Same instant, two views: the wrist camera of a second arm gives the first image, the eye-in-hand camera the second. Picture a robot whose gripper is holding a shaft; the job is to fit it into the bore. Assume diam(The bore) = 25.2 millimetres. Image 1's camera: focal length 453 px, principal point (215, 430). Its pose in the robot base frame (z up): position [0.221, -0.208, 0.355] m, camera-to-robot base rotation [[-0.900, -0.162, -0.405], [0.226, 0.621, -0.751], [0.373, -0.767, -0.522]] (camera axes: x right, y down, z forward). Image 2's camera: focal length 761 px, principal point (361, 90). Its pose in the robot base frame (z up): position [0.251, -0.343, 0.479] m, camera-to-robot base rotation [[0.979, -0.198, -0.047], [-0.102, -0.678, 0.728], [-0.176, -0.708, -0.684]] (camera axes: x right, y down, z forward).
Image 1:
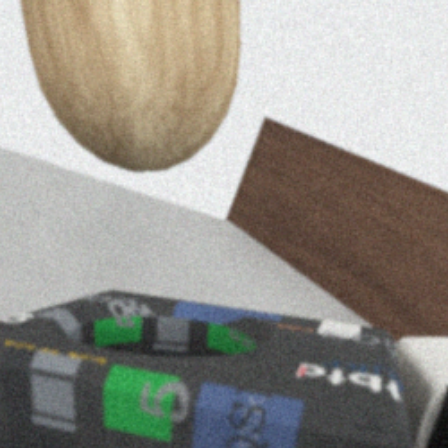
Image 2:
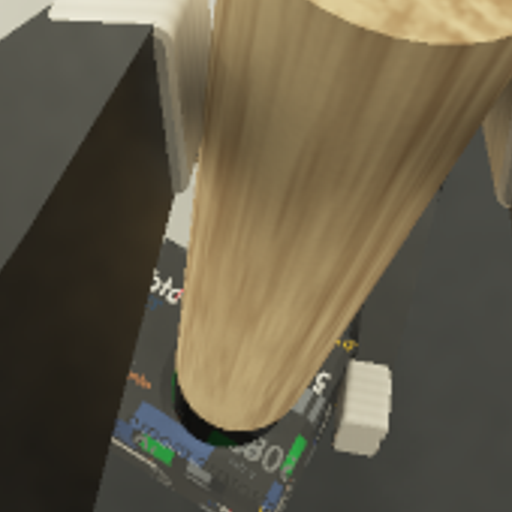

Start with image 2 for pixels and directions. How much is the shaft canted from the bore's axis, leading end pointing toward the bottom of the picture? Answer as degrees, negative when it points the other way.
-1
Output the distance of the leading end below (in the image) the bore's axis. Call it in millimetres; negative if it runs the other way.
3.8
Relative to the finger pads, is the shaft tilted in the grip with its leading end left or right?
left
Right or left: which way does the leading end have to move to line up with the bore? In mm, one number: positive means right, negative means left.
-2.3
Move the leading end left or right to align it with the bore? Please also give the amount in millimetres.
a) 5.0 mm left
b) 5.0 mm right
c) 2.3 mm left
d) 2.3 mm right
c
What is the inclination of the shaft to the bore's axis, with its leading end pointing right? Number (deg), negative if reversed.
-7
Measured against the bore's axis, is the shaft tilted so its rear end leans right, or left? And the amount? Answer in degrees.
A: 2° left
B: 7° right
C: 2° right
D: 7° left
B
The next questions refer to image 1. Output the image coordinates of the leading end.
(148, 171)
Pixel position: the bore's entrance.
(165, 323)
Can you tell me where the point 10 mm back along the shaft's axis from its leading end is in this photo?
(139, 71)
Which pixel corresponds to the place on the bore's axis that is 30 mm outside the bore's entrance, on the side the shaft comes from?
(174, 43)
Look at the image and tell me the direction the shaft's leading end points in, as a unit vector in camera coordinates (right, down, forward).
[0.04, 0.89, 0.45]
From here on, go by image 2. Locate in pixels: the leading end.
(238, 375)
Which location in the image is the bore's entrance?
(231, 380)
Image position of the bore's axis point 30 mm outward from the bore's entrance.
(225, 333)
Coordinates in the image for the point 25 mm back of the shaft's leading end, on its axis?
(253, 334)
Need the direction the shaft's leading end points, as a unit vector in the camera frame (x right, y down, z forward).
[-0.22, 0.56, 0.80]
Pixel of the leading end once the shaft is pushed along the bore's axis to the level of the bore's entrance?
(241, 400)
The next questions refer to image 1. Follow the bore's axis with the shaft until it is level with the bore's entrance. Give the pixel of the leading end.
(147, 316)
